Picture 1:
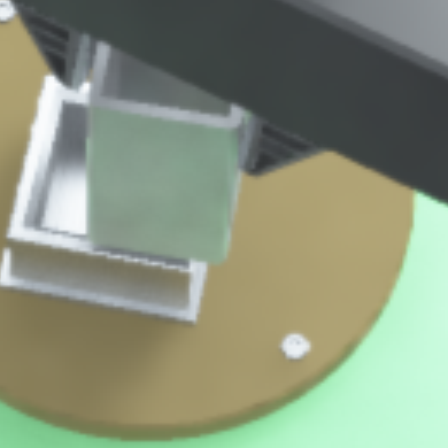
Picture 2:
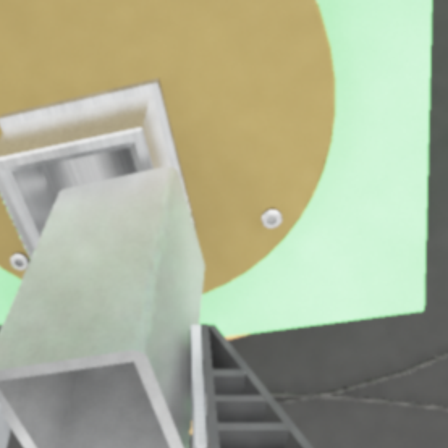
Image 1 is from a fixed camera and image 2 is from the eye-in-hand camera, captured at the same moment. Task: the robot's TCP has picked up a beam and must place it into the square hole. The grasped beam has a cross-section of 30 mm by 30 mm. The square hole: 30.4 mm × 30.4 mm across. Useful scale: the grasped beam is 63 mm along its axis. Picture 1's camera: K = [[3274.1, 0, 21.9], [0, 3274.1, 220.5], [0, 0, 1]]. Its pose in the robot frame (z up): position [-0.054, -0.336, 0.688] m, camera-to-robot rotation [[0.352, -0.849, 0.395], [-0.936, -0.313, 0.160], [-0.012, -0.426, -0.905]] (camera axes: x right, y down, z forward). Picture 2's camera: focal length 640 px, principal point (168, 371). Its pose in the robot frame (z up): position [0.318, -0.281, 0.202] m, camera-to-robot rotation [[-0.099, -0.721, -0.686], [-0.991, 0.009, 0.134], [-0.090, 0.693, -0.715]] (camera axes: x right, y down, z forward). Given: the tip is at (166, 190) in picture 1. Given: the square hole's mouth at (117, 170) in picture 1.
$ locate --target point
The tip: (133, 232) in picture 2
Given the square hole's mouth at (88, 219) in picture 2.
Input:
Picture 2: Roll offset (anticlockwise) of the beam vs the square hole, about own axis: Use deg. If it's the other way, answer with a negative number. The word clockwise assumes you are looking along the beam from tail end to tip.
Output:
1.4
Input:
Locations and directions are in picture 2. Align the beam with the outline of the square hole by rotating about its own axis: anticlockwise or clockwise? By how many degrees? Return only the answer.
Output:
Clockwise, 1.4°
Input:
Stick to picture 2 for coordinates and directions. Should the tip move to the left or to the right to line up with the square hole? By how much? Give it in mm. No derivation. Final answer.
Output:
Left, 12 mm
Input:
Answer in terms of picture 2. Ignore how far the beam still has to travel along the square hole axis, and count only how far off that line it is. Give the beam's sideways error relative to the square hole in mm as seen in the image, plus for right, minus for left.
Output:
+12 mm
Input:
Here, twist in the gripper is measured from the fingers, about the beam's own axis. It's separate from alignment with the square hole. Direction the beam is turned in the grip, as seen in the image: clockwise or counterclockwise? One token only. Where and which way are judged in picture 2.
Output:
counterclockwise
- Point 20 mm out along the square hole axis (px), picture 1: (119, 128)
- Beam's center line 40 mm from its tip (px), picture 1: (172, 104)
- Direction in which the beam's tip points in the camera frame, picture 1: [0.01, 0.43, 0.90]
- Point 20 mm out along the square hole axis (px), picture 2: (72, 264)
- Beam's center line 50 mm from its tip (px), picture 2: (100, 371)
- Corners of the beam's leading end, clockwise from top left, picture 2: (55, 191), (176, 164), (206, 271), (98, 290)
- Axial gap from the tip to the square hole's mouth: 3 mm
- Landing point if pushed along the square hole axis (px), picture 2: (135, 225)
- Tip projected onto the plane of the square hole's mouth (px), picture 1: (166, 197)
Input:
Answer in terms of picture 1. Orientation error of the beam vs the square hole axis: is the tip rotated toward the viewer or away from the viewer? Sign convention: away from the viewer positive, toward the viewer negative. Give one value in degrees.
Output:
0.0
